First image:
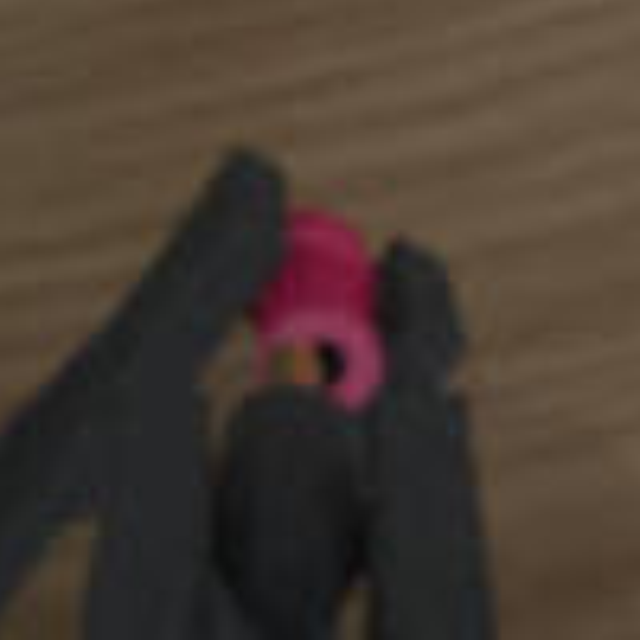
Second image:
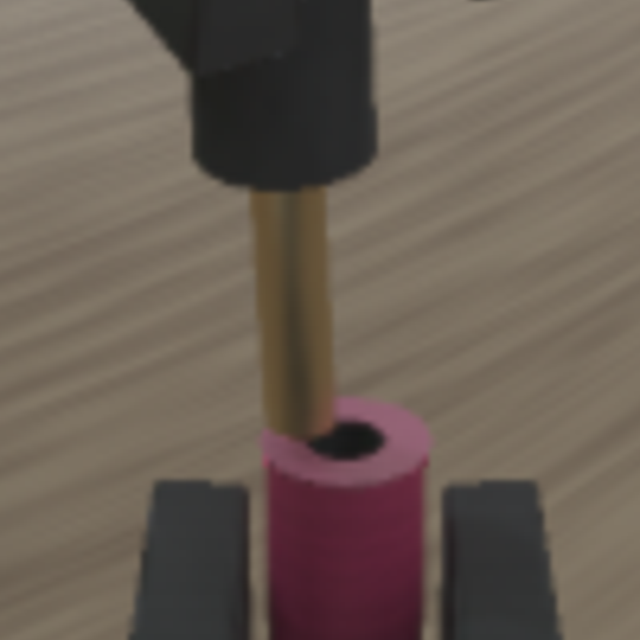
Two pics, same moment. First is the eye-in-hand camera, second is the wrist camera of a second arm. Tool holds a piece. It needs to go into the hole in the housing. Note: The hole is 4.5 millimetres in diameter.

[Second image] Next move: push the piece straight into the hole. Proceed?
Not yet. Tilt the piece's tail end 2.3° right, pivoting on its leading end. Move the piece 2 mm right. Then slide it straight in.
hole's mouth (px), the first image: [320, 364]
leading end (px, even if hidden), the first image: [292, 357]
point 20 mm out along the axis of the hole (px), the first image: [337, 460]
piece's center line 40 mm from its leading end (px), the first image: [289, 580]
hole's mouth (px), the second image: [345, 440]
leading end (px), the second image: [301, 427]
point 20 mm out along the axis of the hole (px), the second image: [345, 129]
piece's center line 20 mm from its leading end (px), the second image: [283, 117]
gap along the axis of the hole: 1 mm
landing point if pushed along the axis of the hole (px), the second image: [301, 443]
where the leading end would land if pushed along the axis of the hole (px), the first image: [291, 353]
